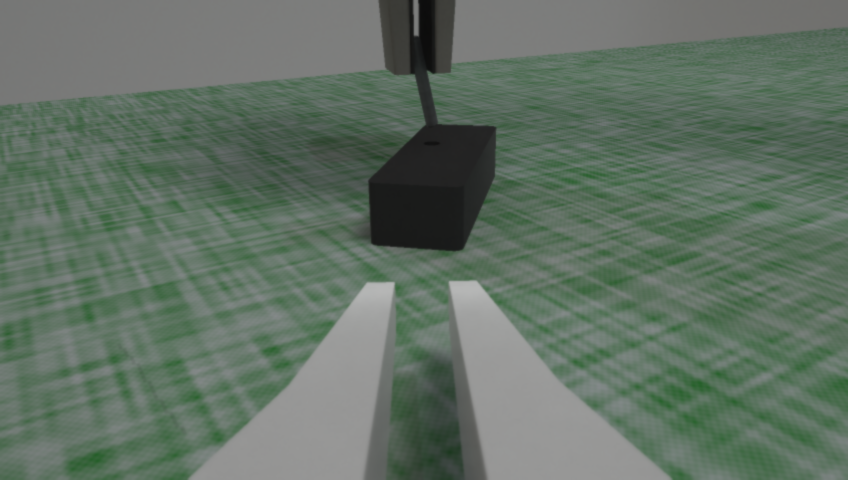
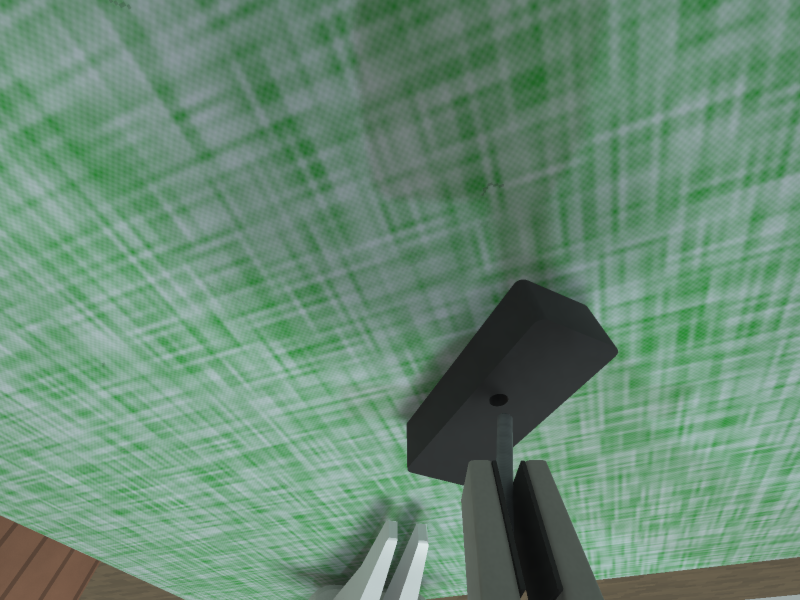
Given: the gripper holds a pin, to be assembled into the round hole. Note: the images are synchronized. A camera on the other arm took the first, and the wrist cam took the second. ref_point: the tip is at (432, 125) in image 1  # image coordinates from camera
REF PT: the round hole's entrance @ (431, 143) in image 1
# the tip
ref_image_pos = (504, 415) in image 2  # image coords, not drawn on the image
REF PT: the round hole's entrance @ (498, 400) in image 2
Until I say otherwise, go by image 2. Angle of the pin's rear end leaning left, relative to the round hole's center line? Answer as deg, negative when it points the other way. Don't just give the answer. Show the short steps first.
Tip at (504, 415)
20 mm back along its center line: (504, 484)
If it were straight, that would be at (523, 483)
The difference has a component of 19.1 px left
At about 4.01 px/mm, that's 19.1 / 4.01 = 4.8 mm
Its rear end leans asin(4.8 / 20) = 14° that way, so its tip points right
So: 14
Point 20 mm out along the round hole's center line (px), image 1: (431, 85)
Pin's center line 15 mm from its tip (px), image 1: (423, 84)
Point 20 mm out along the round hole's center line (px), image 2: (515, 460)
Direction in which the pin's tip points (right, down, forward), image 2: [0.22, -0.64, 0.74]
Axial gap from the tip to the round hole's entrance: 6.2 mm
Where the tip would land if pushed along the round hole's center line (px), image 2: (500, 399)
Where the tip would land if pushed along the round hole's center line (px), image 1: (432, 143)
